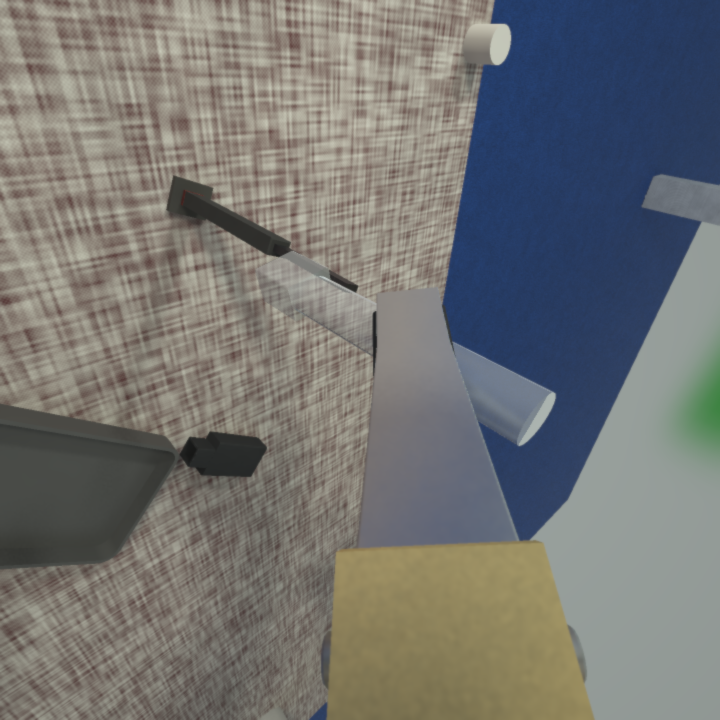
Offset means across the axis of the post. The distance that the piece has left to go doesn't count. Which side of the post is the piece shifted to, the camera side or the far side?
The camera side, 31.9 mm.

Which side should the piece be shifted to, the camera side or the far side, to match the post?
The far side, 31.9 mm.

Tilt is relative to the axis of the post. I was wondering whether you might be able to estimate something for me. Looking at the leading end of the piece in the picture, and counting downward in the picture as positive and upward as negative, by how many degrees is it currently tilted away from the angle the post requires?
+2°

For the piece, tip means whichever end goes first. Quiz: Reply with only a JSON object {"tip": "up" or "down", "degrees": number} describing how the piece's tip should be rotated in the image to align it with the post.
{"tip": "up", "degrees": 2}

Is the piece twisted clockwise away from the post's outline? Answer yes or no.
No

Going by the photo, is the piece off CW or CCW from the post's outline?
It's off 34° CCW.
